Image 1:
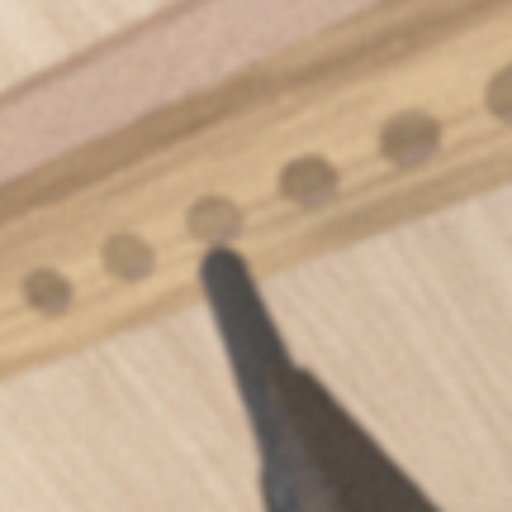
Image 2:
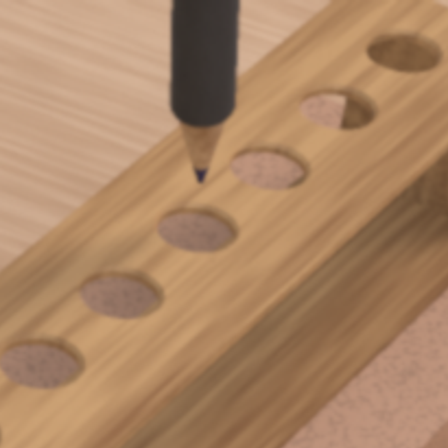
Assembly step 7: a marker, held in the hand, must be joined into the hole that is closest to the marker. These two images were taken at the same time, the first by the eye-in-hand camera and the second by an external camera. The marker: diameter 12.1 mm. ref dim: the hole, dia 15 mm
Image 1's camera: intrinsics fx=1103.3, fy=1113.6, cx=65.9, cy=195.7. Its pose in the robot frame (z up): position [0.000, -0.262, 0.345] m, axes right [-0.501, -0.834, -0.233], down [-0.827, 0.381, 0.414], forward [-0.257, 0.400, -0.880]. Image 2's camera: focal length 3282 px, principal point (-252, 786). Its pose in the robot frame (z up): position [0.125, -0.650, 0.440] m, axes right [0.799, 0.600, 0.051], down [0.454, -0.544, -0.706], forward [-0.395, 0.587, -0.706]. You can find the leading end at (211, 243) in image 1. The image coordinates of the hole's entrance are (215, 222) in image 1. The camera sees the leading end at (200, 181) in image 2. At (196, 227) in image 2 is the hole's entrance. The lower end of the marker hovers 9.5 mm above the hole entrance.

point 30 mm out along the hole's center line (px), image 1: (201, 276)
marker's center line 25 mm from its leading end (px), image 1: (224, 275)
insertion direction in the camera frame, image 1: [0.23, -0.41, 0.88]
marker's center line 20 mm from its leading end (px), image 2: (202, 108)
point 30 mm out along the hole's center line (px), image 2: (220, 92)
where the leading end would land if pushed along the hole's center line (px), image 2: (193, 223)
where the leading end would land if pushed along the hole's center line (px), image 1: (215, 226)
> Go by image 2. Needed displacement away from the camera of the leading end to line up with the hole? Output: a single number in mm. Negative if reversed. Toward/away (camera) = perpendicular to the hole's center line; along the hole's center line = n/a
-1.2
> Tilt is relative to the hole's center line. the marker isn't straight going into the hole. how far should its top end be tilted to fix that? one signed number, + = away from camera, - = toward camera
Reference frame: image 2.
+16°
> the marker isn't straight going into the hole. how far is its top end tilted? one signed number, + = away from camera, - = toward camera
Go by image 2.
-16°
